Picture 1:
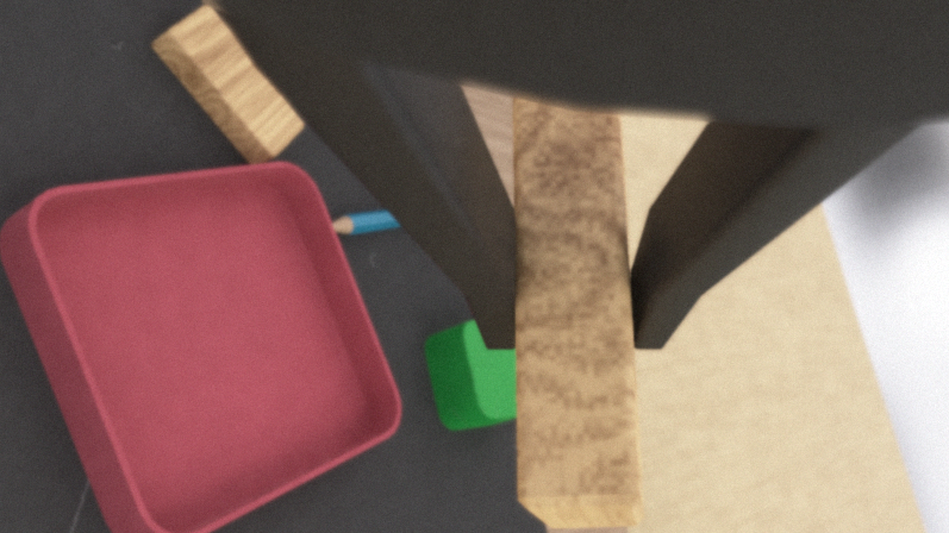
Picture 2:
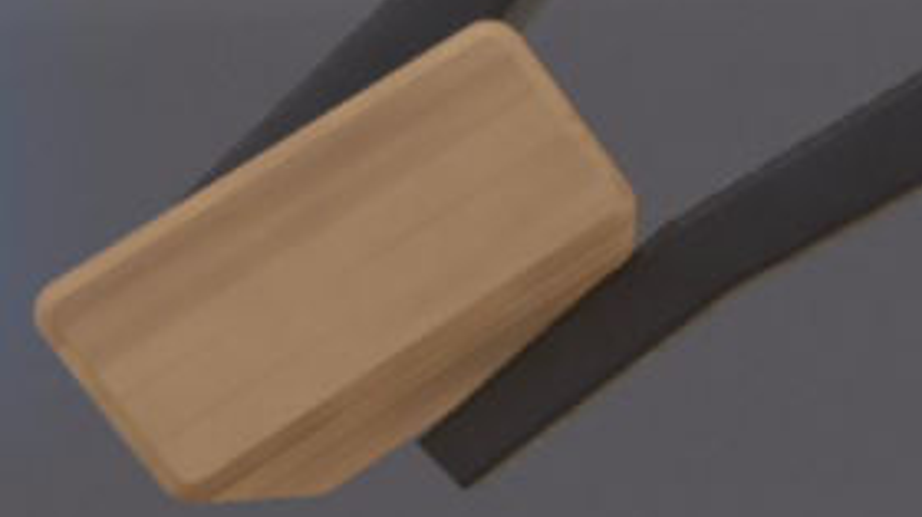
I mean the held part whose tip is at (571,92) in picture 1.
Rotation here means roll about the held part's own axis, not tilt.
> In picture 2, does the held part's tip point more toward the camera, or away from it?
toward
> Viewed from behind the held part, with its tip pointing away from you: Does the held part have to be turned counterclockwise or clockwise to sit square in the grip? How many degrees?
clockwise, 7.9°
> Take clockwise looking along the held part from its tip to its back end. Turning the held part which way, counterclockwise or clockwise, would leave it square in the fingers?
counterclockwise
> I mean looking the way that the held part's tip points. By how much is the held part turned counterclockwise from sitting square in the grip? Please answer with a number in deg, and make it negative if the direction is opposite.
7.9
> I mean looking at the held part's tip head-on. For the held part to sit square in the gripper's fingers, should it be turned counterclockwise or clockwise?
counterclockwise
